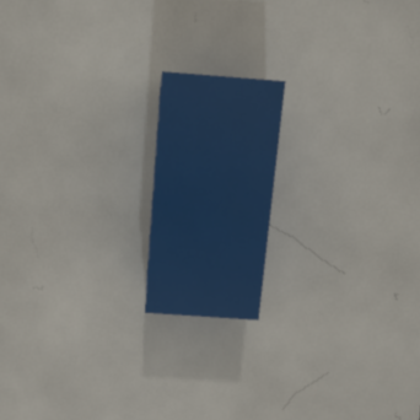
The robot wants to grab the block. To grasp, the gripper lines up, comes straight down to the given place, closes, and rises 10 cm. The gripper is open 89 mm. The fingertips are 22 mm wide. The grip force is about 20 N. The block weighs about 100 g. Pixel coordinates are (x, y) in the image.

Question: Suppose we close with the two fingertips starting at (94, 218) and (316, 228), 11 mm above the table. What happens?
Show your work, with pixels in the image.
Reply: Way in: clear.
The fingers overlap it by 20 mm from their tips.
Width at the pads: 42 mm
Once gripped, the pads press on it head-on.
Weight: about 100 g
Center of mass: (207, 198), 10 mm horizontally from the middle of where it's gripped
The pads can hold that.
Answer: It's held firmly, and lifts cleanly.
